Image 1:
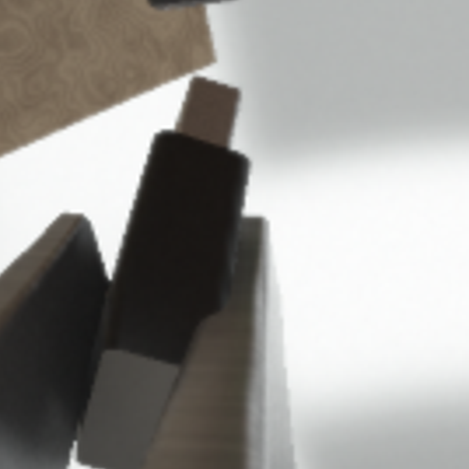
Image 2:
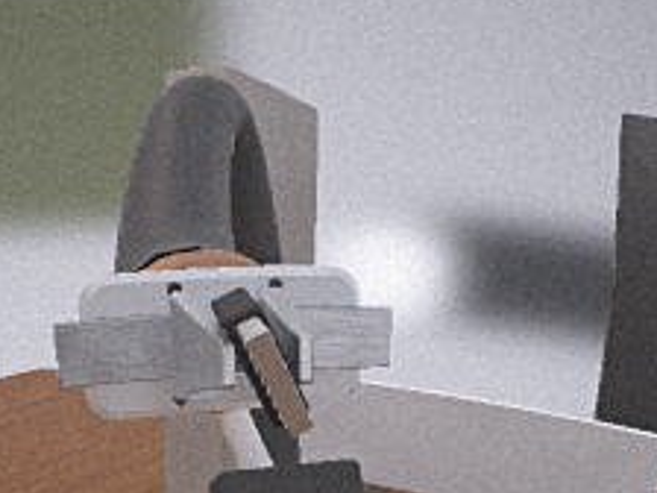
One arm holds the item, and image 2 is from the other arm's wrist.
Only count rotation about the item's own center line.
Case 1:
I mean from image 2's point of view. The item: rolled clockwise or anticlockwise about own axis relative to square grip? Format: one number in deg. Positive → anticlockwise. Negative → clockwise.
26
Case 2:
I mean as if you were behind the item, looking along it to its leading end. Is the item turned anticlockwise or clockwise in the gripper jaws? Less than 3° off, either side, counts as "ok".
clockwise
